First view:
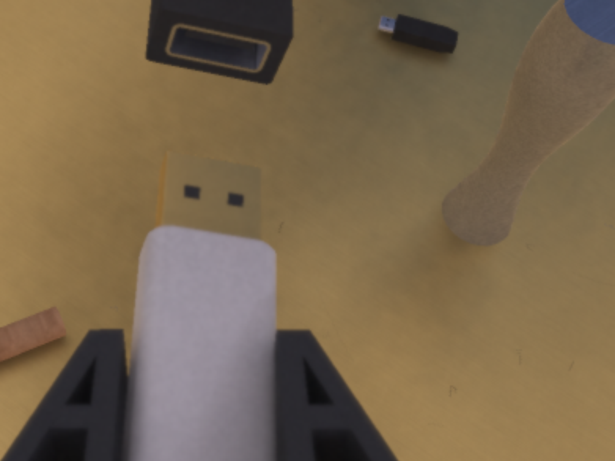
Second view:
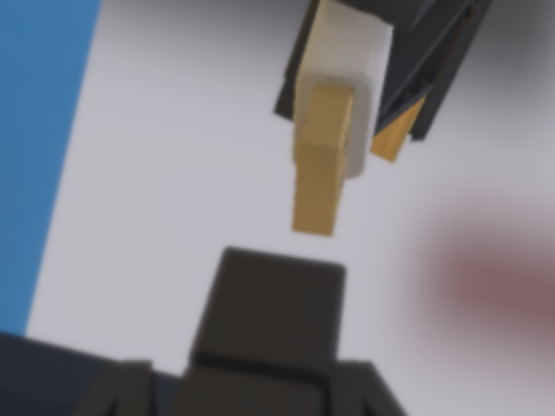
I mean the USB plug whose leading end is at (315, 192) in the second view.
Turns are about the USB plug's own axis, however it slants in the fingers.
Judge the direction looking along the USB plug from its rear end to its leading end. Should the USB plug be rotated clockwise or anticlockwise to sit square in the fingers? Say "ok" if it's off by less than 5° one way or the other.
Anticlockwise
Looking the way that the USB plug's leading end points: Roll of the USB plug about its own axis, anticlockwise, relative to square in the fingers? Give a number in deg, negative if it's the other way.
-14
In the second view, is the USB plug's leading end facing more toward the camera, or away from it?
Toward
